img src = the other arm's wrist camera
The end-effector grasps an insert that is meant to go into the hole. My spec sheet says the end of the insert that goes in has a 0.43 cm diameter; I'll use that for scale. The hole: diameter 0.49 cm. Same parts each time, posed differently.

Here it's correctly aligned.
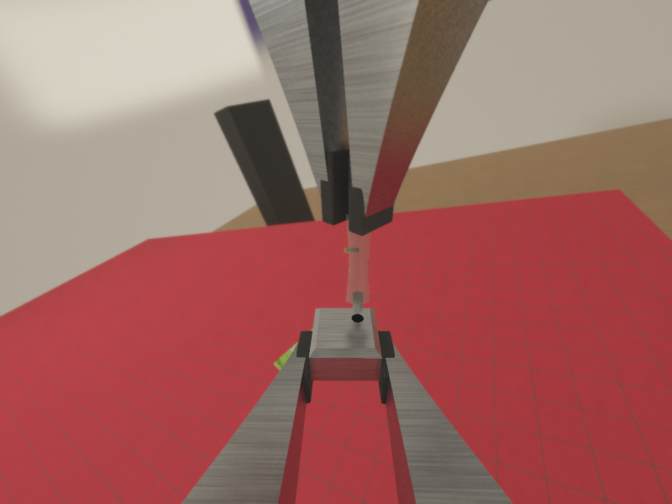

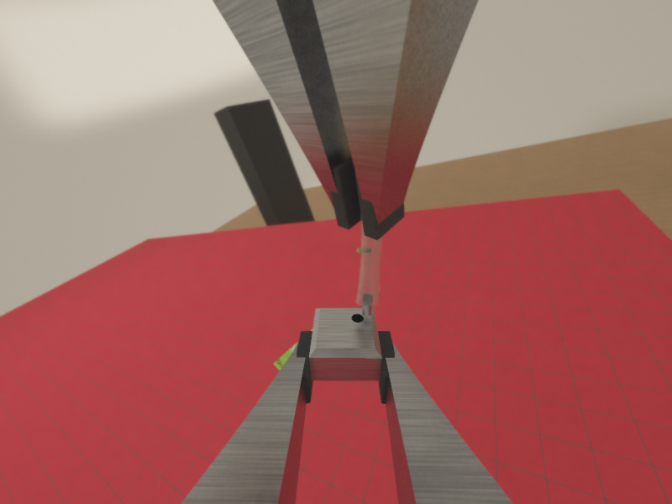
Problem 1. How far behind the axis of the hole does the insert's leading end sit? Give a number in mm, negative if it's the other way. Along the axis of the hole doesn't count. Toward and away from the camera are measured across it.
+0.6

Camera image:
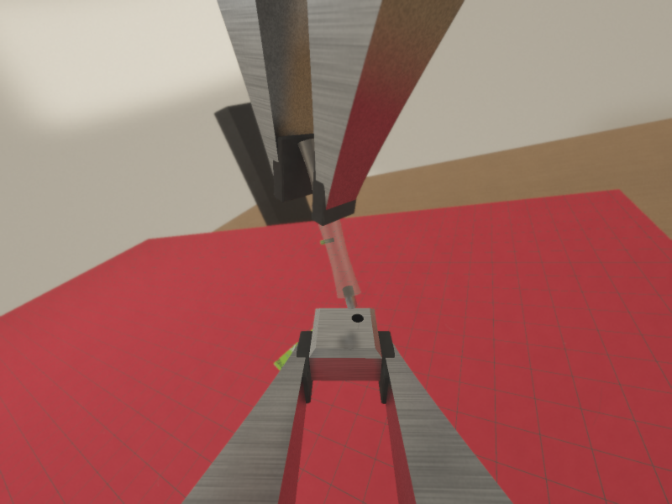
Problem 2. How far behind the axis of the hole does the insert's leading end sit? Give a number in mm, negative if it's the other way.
-2.3

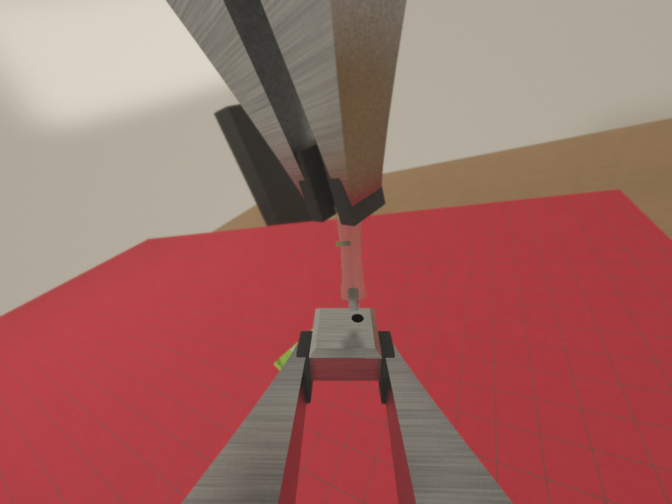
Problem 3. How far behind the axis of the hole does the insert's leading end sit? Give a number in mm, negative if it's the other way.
-2.3

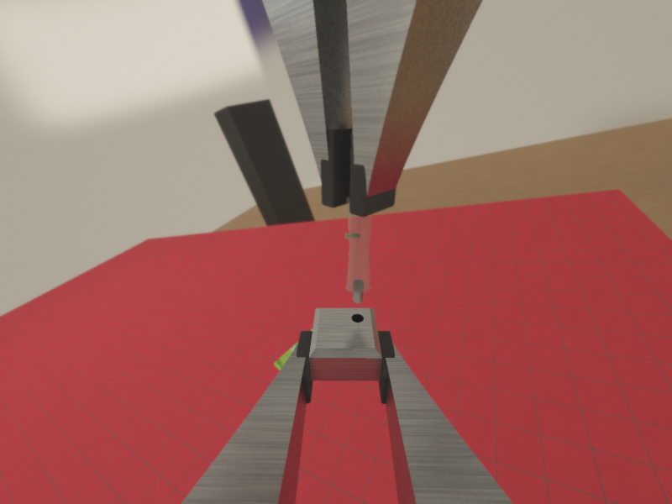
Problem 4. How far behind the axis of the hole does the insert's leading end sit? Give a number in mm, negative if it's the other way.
+0.1

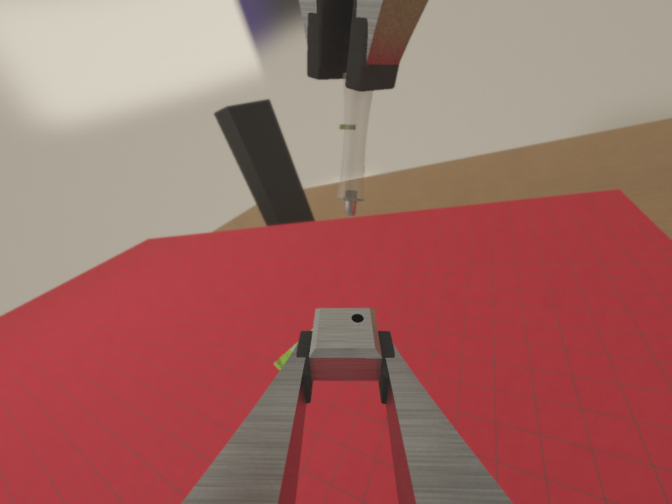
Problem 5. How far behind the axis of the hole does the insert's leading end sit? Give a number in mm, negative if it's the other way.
+6.7

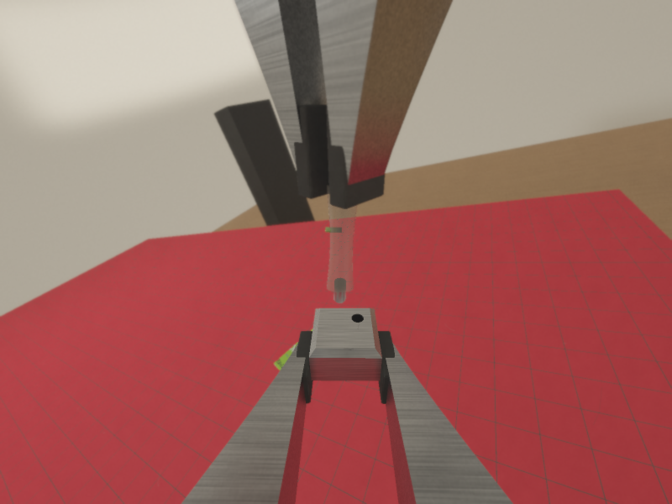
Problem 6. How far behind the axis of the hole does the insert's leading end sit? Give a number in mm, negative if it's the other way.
-7.7

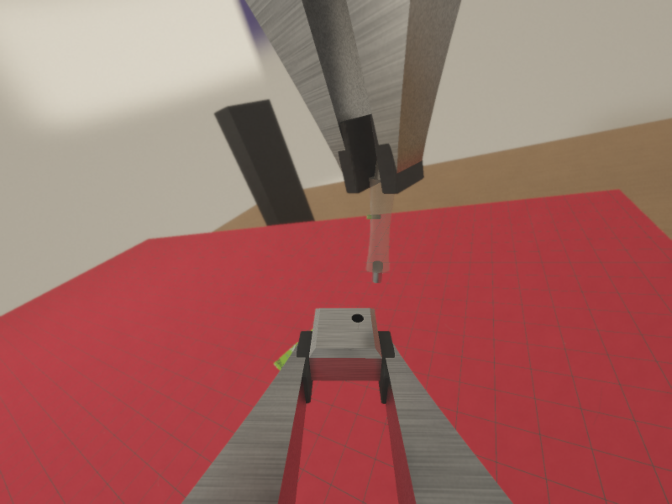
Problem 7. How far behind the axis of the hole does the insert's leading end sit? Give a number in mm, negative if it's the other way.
+8.6
